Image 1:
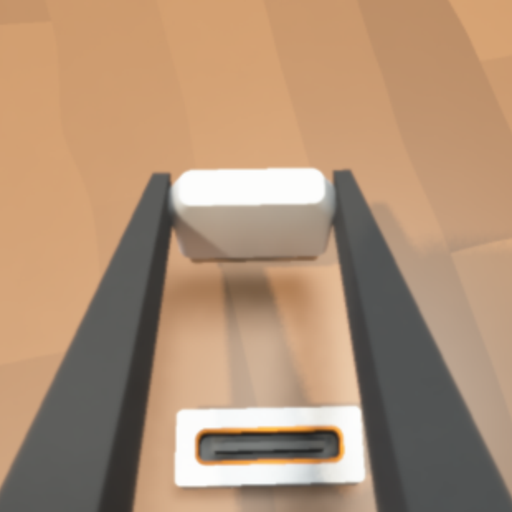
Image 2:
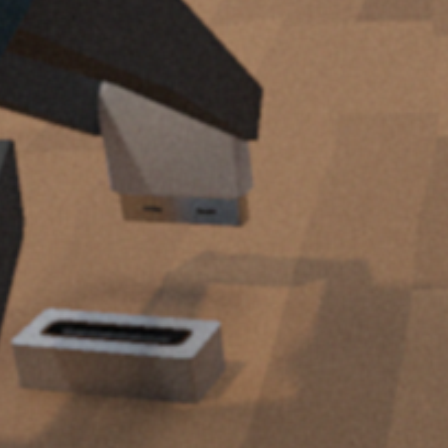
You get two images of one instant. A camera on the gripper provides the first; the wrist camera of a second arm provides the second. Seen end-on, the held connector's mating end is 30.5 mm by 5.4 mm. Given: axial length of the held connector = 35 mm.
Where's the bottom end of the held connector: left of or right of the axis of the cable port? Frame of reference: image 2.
Right
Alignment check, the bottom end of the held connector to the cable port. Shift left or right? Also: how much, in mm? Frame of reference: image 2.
18.3 mm left
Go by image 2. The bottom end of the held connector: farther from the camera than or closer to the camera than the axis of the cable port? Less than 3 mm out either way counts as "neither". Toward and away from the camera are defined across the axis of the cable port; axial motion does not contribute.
Farther
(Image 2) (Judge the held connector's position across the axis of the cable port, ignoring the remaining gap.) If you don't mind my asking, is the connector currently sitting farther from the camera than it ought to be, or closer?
farther
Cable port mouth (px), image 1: (269, 445)
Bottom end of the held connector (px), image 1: (254, 251)
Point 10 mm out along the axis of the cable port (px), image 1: (269, 439)
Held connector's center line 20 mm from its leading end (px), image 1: (252, 217)
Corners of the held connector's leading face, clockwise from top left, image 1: (190, 242), (317, 239), (318, 261), (189, 263)
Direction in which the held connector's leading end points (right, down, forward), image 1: [-0.01, 0.44, 0.90]
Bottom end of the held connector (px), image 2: (185, 219)
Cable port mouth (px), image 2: (115, 332)
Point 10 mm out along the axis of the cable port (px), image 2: (108, 288)
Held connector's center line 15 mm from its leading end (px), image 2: (177, 158)
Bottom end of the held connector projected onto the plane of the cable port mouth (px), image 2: (189, 245)
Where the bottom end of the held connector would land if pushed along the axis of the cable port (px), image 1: (254, 261)
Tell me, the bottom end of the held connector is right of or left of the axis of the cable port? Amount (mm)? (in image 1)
3.7 mm left
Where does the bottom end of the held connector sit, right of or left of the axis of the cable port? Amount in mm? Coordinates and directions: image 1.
3.7 mm left
